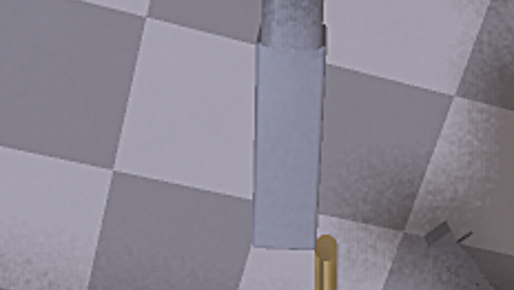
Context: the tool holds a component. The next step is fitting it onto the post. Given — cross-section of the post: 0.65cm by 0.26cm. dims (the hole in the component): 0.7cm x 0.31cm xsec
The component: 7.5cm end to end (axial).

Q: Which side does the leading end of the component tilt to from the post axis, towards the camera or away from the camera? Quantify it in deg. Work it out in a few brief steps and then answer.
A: Leading end at [285, 231]
20 mm back along its center line: [292, 48]
If it were straight, that would be at [281, 53]
The difference has a component of 5.6 px away from the camera
At about 3.11 px/mm, that's 5.6 / 3.11 = 1.8 mm
Its back end leans asin(1.8 / 20) = 5° that way, so its leading end points towards the camera
Answer: Towards, 5 degrees

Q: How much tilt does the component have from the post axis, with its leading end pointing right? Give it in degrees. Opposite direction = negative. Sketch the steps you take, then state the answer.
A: Leading end at [285, 231]
20 mm back along its center line: [292, 48]
If it were straight, that would be at [281, 53]
The difference has a component of 10.6 px right
At about 9.88 px/mm, that's 10.6 / 9.88 = 1.1 mm
Its back end leans asin(1.1 / 20) = 3° that way, so its leading end points left
Answer: -3

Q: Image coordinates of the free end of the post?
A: [326, 247]

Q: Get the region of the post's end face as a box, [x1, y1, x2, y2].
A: [314, 234, 337, 261]

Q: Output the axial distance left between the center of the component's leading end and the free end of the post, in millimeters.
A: 1.7 mm

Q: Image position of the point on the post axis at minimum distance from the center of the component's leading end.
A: [326, 233]

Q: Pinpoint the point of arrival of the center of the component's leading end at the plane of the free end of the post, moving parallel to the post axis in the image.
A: [285, 245]

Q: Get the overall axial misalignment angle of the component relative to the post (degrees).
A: 6 degrees
